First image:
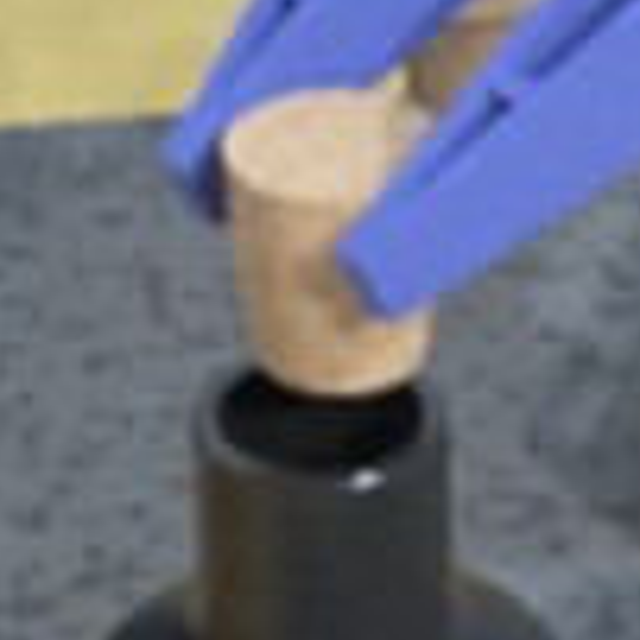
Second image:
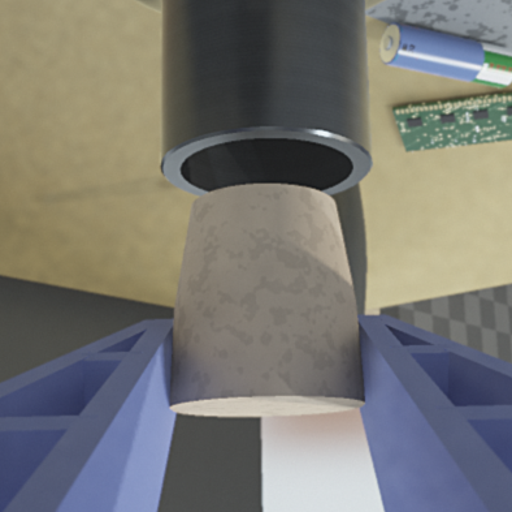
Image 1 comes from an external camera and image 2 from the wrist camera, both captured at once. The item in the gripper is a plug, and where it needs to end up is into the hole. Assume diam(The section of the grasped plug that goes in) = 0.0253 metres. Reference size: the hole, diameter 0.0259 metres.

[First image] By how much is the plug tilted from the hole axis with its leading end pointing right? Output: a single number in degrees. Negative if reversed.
0
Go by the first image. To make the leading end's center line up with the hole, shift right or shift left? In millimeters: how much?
Left, 2.8 mm
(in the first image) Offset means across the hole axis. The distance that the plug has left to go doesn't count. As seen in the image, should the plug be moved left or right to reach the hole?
Left
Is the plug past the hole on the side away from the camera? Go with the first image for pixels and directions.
Yes
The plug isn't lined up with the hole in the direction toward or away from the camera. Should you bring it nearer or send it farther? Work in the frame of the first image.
Nearer
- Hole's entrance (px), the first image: (319, 412)
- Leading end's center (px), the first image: (340, 347)
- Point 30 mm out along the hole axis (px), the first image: (312, 199)
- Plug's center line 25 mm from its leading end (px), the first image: (335, 169)
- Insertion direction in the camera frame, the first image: [0.05, 0.91, 0.41]
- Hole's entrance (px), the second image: (266, 171)
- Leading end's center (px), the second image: (263, 207)
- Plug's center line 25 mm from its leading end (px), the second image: (267, 381)
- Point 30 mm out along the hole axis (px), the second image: (271, 370)
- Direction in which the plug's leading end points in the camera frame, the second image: [-0.03, -0.98, 0.22]
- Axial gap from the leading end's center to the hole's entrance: 7.2 mm
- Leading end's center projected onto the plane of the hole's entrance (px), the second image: (262, 160)
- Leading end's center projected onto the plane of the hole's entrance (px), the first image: (342, 396)
